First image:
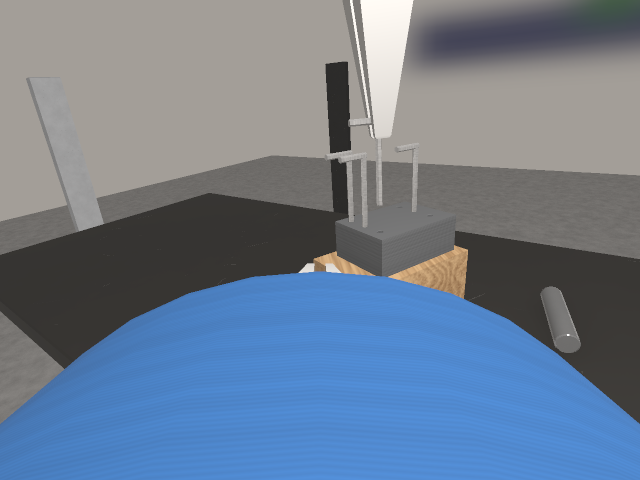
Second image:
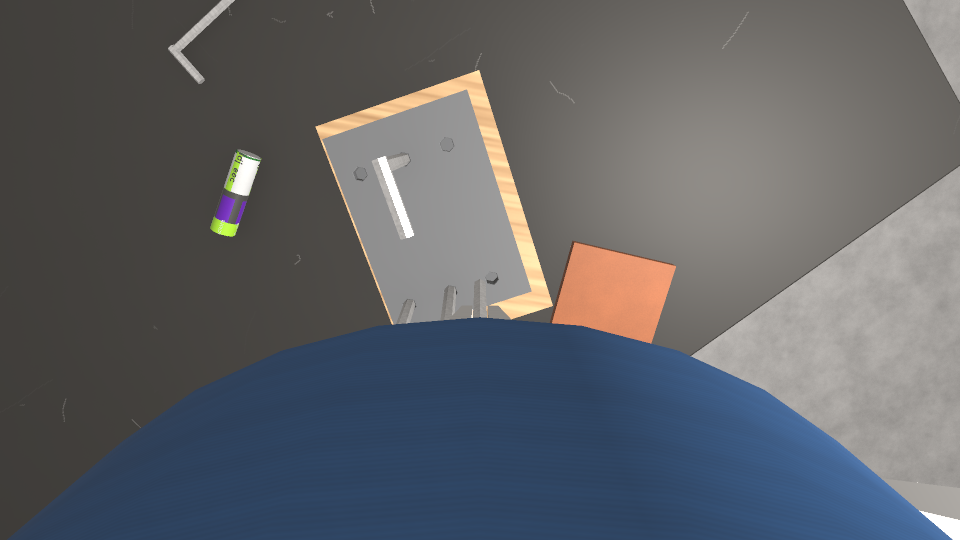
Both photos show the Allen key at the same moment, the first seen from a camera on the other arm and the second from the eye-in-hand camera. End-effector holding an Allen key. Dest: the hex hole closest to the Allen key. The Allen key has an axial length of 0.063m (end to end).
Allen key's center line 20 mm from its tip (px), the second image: (479, 300)
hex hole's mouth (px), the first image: (379, 231)
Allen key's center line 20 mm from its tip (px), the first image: (379, 178)
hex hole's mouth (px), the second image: (491, 278)
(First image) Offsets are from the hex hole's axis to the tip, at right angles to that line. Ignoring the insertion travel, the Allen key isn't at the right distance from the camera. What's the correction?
Bring it closer to the camera.
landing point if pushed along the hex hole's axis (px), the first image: (379, 229)
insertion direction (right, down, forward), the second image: [-0.02, -0.23, 0.97]
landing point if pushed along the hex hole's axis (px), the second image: (478, 272)
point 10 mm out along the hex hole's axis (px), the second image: (492, 284)
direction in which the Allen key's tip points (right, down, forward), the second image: [0.00, -0.23, 0.97]
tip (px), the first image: (379, 205)
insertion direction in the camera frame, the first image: [0.07, 0.93, 0.37]
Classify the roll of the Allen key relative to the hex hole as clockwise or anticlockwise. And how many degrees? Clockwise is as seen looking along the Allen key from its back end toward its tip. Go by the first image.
clockwise, 18 deg
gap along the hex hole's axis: 19.2 mm
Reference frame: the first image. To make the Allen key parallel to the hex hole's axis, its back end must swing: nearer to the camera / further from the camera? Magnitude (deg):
nearer, 1 deg
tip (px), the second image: (479, 284)
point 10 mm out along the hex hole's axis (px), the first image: (379, 219)
